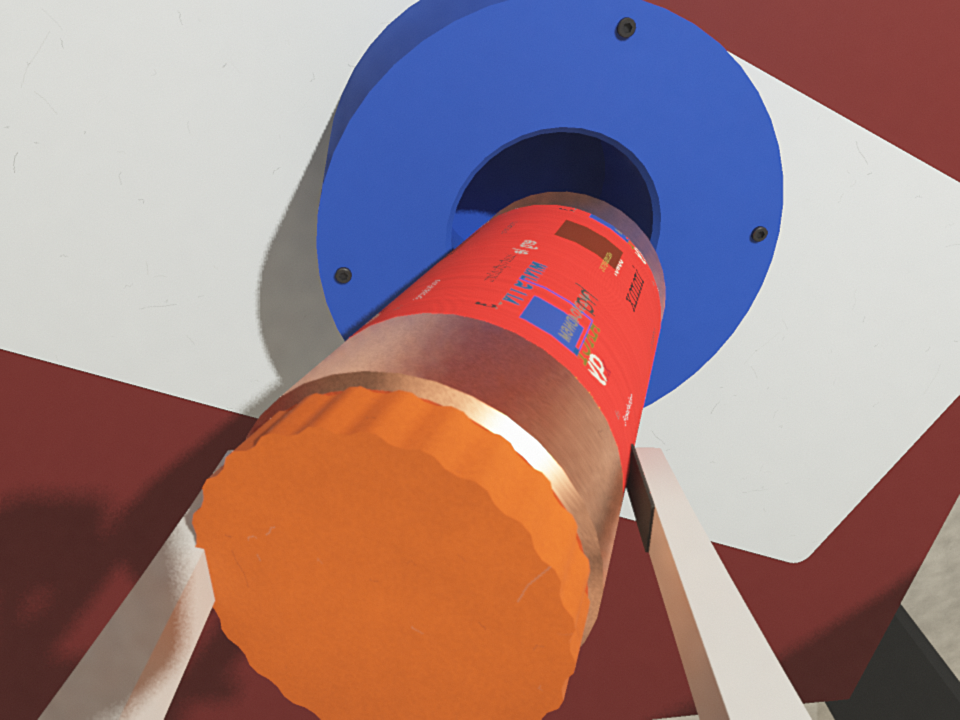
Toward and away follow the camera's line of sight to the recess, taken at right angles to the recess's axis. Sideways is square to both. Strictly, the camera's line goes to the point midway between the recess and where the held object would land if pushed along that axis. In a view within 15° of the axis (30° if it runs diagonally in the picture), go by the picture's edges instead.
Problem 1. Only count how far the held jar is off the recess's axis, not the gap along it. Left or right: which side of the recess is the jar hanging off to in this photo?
left
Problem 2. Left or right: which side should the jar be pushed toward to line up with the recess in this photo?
right
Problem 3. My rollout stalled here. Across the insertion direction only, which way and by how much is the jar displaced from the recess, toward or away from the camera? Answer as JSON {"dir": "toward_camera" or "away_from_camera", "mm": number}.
{"dir": "away_from_camera", "mm": 9.7}
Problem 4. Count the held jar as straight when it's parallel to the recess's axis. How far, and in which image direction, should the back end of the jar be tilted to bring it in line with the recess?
18° to the right
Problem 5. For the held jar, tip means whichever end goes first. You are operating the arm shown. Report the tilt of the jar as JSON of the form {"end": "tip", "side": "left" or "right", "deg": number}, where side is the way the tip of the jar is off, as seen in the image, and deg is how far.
{"end": "tip", "side": "right", "deg": 18}
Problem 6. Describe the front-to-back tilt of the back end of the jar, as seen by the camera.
Leaning toward the camera
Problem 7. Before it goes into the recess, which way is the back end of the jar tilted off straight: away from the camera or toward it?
The back end is tilted 18° toward the camera.
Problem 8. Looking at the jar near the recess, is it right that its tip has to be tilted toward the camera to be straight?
Yes
